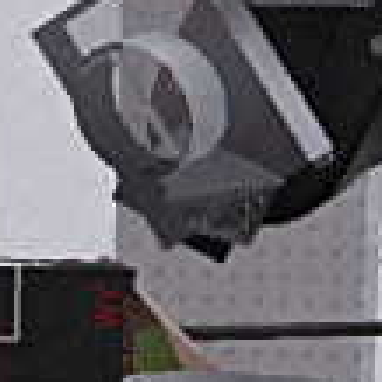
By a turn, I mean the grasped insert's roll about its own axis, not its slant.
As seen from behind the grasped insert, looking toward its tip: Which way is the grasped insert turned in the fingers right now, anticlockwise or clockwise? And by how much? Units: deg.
31.2 degrees anticlockwise
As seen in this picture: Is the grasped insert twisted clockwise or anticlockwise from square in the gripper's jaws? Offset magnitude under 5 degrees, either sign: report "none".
Clockwise
